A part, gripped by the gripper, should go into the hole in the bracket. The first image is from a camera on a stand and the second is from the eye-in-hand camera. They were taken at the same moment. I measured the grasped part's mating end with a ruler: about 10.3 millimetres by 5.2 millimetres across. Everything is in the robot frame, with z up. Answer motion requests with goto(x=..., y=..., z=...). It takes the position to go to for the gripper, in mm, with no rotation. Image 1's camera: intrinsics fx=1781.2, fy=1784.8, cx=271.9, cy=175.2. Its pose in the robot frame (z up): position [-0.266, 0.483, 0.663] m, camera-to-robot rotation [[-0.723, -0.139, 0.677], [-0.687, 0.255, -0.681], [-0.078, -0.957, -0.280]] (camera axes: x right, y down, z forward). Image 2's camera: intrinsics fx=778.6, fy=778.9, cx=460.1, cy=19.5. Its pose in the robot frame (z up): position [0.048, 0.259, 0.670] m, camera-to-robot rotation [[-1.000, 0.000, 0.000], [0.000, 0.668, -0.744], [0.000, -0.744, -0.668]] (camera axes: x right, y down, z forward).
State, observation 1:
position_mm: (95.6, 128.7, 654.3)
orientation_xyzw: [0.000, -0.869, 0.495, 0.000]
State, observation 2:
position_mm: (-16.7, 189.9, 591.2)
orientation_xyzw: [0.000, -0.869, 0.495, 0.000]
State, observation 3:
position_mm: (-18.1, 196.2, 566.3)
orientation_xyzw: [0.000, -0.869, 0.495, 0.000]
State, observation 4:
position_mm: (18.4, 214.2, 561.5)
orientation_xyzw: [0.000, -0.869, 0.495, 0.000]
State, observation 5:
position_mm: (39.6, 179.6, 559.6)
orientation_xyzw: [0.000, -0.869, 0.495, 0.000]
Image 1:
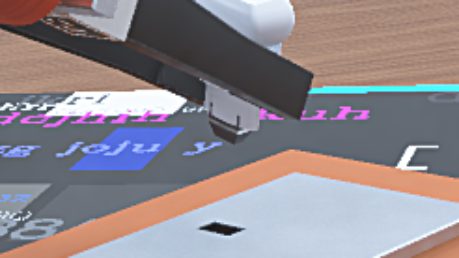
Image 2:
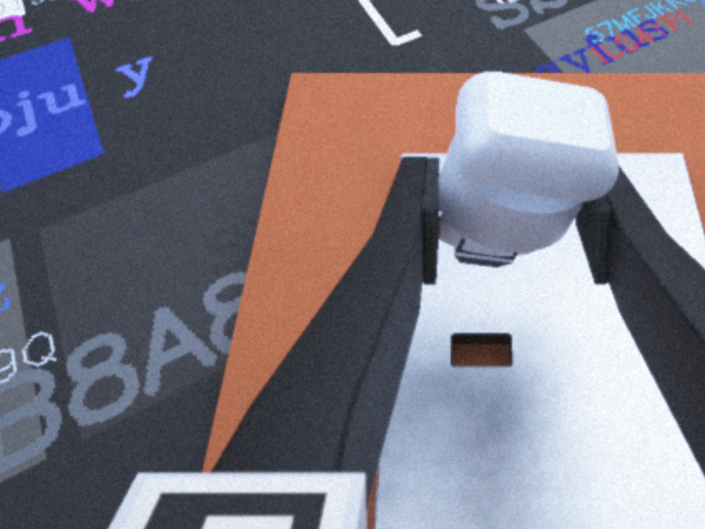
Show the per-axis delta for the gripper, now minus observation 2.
(56.3, -10.3, -31.6)
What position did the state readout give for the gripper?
(39.6, 179.6, 559.6)
